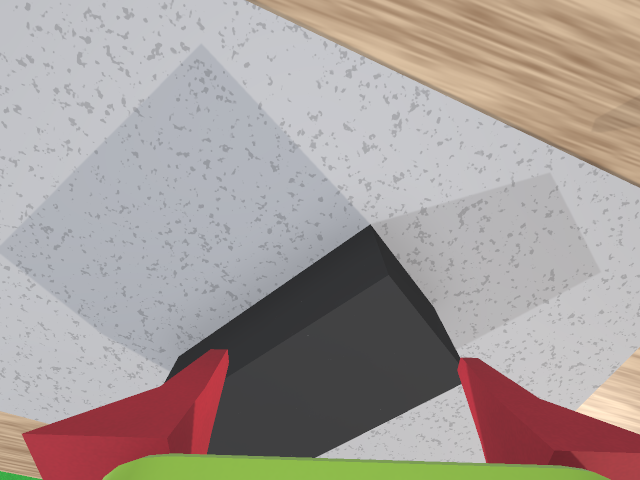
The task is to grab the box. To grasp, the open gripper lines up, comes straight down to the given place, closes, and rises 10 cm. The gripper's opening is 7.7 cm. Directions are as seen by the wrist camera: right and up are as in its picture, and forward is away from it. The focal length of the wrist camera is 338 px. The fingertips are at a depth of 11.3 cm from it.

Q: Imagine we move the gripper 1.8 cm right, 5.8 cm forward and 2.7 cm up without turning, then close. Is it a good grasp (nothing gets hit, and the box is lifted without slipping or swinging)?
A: No.

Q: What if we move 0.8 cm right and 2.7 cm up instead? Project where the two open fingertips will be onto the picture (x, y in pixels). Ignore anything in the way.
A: (253, 274) and (484, 282)

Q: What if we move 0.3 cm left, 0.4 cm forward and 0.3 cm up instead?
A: (221, 341) and (444, 348)
